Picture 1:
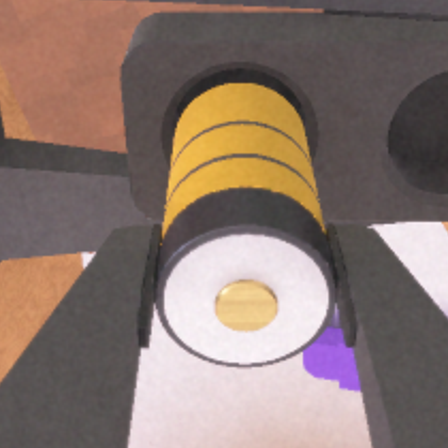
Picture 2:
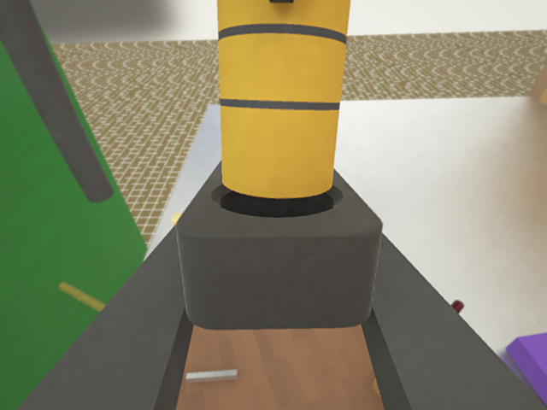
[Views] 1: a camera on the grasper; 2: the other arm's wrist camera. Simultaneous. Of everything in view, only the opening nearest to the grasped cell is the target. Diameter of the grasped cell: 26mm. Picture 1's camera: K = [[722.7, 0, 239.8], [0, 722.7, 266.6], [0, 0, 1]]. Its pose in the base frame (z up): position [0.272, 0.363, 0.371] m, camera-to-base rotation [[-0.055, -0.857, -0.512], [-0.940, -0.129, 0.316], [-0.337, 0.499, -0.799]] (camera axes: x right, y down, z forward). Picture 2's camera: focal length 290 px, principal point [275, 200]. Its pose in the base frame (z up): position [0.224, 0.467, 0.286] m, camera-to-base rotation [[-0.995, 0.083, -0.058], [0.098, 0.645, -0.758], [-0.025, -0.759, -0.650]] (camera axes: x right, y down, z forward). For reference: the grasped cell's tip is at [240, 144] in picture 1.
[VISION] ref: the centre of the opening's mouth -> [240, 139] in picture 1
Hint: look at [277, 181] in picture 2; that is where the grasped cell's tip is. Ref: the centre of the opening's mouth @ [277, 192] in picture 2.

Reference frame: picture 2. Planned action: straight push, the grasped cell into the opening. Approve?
Yes. It's lined up and straight, so guide it straight in.
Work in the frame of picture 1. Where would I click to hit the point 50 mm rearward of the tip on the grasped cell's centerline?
[246, 303]
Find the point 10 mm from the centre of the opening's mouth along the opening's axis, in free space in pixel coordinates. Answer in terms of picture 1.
[240, 161]
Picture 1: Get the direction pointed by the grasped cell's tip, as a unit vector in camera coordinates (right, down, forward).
[-0.02, -0.59, 0.81]
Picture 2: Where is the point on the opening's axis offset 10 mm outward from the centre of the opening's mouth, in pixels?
[277, 151]
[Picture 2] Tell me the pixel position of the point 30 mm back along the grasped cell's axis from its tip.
[282, 41]
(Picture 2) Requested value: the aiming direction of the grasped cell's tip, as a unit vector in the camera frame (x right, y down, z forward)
[-0.03, 0.94, 0.34]
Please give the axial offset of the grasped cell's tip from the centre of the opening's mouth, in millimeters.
3 mm
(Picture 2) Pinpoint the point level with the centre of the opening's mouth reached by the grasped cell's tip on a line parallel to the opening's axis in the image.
[277, 192]
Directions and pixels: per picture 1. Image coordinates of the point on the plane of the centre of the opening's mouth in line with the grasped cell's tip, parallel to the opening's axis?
[239, 139]
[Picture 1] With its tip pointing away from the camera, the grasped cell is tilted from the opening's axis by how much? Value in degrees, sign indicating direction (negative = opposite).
-2
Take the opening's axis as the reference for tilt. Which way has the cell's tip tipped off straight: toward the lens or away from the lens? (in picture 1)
Toward the lens, by 2°.
